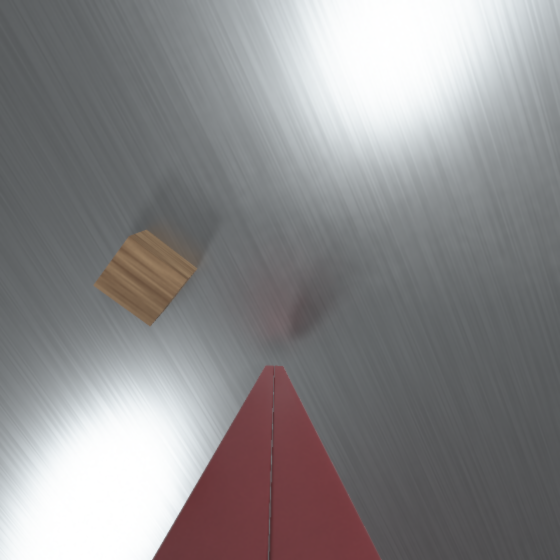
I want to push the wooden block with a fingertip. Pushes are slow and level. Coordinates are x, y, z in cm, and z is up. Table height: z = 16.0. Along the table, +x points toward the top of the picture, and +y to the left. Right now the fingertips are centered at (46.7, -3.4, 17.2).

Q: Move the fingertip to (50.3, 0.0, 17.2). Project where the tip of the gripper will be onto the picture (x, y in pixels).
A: (170, 277)

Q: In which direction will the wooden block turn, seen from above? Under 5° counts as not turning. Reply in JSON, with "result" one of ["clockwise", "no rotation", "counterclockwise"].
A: {"result": "counterclockwise"}
